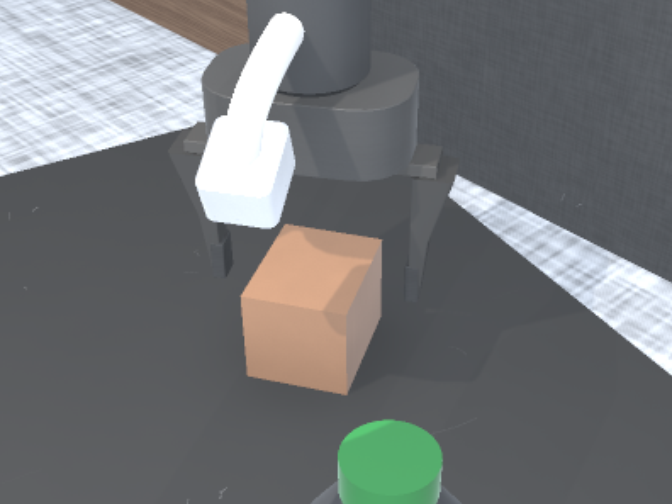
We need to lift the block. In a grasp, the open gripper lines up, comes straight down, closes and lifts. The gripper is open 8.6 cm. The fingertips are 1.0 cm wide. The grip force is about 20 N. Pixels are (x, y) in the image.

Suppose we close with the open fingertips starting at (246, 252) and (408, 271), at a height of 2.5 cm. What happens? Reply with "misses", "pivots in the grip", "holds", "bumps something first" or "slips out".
slips out
